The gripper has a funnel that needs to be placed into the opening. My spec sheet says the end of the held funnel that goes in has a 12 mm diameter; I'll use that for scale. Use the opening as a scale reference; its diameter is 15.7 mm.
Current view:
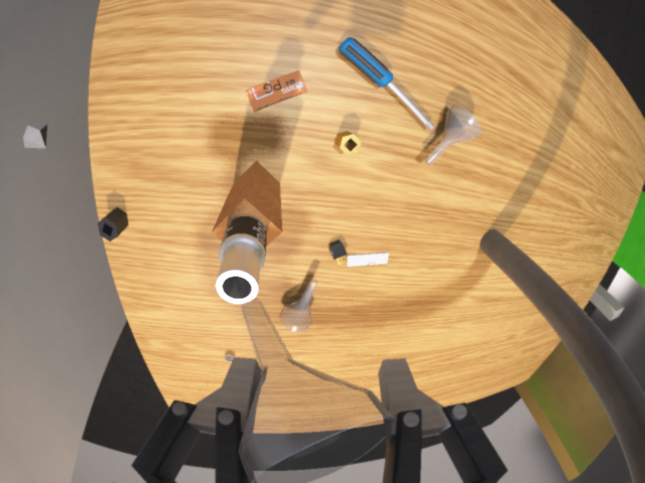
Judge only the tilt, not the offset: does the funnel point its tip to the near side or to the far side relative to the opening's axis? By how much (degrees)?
far side, 5 deg
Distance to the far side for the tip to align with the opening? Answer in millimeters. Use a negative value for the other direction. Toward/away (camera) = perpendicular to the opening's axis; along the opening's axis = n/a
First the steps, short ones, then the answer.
Tip at [251, 306], opening at [236, 288]
Gap along the axis ≈ 21.4 mm
Pushed straight in, it lands at [253, 276]
Its miss has a component of 13.6 px to the near side
Scale that way ≈ 1.56 px/mm
Offset = 13.6 / 1.56 = 8.7 mm
So: 8.7
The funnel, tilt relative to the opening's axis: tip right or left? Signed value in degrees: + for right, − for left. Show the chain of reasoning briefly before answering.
Tip at [251, 306]
50 mm back along its center line: [295, 403]
If it were straight, that would be at [247, 414]
The difference has a component of 47.3 px right
At about 3.25 px/mm, that's 47.3 / 3.25 = 14.6 mm
Its rear end leans asin(14.6 / 50) = 17° that way, so its tip points left
So: -17
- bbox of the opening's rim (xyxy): [221, 275, 252, 299]
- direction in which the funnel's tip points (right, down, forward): [-0.45, -0.44, 0.78]
